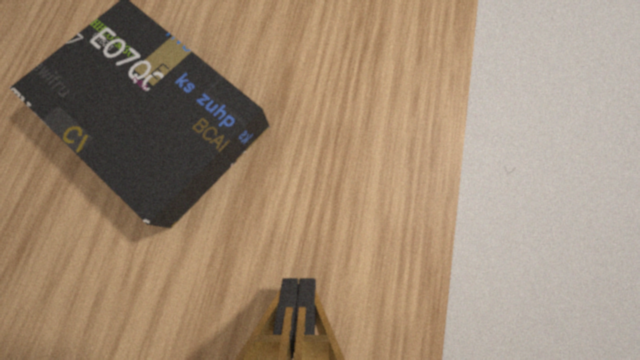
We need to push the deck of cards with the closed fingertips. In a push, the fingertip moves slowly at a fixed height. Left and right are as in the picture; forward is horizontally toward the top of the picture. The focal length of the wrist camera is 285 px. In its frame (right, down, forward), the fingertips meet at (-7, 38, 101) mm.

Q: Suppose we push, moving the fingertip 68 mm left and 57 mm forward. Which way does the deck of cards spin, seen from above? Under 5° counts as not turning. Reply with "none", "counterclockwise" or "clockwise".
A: clockwise

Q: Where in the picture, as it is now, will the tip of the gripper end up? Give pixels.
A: (131, 137)
